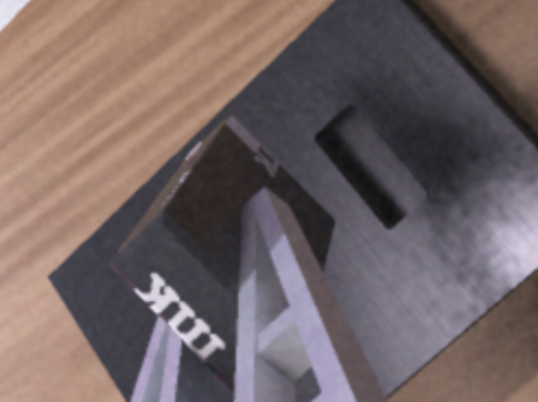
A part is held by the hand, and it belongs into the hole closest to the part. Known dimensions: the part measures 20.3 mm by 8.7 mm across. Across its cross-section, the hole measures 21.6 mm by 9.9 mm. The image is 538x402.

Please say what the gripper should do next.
Swing the part's back end 19° toward the top of the picture and 10° to the far side, pivoting on its leading end. Move the part 1 mm toward the top of the picture and 1 mm to the near side. Then guide it straight in.
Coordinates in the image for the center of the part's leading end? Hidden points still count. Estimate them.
(262,186)
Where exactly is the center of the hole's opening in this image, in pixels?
(369,165)
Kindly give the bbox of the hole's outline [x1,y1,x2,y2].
[312, 102, 429, 232]
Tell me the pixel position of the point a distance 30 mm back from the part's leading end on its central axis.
(216,285)
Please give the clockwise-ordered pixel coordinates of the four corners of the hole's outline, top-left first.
(312,137), (350,102), (429,195), (388,232)
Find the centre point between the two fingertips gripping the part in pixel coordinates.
(229,241)
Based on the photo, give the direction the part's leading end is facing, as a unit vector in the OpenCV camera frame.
[0.17, -0.12, 0.98]
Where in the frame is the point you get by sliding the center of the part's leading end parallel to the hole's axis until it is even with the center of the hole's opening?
(364,172)
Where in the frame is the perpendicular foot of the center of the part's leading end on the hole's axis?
(268,177)
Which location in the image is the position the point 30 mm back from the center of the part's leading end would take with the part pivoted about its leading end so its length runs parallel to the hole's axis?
(158,200)
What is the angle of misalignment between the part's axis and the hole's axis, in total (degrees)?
21°
